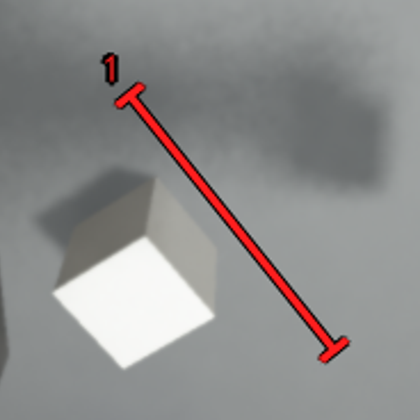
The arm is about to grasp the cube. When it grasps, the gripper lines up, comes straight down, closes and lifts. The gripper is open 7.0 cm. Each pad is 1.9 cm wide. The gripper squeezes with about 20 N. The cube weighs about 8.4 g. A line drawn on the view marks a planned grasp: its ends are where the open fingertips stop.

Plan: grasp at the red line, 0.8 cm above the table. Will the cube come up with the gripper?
No
